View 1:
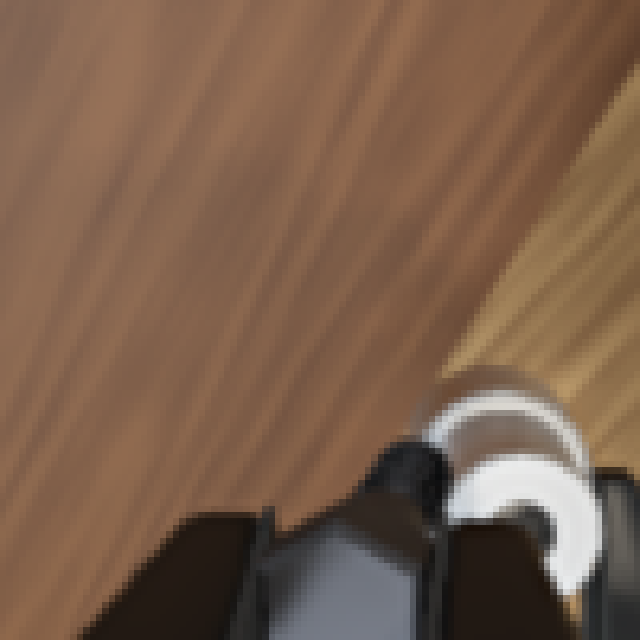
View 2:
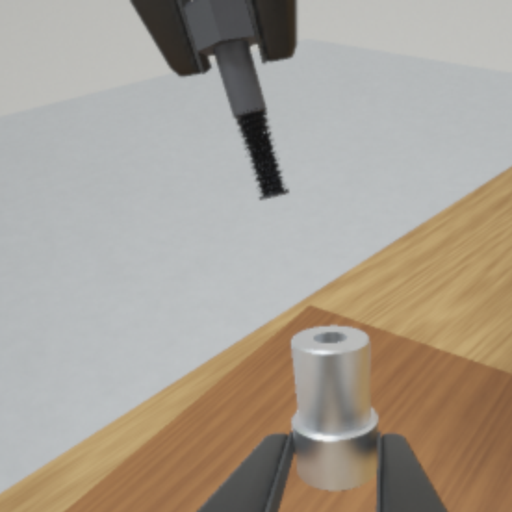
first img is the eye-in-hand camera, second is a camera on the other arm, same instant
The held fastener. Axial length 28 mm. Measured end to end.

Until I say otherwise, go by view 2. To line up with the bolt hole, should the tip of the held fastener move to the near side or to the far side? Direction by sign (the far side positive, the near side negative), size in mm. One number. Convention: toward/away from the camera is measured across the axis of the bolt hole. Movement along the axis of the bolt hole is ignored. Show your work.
View 2: tip at (274, 196), bolt hole at (330, 337)
View 1: tip at (413, 476), bolt hole at (521, 535)
Let g be the gap along the axis, d the offset away from view 2's camera, and s the offset to the right in view 2
s ≈ -7.9 mm
In view 2 it looks 25.4 mm out along the axis: 0.94 g + 0.33 d + 0.01 s = 25.4
In view 1 it looks -6.5 mm out along the axis: 0.33 g - 0.93 d + 0.15 s = -6.5
Solving: g = 22.3 mm, d = 13.6 mm
=> -13.6

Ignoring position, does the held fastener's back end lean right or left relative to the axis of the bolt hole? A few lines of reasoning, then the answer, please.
Tip at (274, 196)
20 mm back along its center line: (234, 60)
If it were straight, that would be at (259, 57)
The difference has a component of 25.6 px left
At about 6.39 px/mm, that's 25.6 / 6.39 = 4.0 mm
Its back end leans asin(4.0 / 20) = 12° that way, so its tip points right
=> Left

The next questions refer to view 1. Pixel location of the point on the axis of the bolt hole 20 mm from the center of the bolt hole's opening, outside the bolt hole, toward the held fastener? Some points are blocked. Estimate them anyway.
(551, 617)

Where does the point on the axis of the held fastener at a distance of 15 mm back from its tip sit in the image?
(378, 543)

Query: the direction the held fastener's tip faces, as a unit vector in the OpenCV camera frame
[0.09, -0.33, 0.94]

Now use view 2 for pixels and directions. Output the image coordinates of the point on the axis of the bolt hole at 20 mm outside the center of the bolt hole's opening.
(323, 219)

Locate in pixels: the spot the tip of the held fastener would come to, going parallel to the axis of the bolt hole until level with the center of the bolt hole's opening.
(287, 317)

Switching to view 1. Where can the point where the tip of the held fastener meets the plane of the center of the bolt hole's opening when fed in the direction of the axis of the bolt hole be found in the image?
(399, 402)
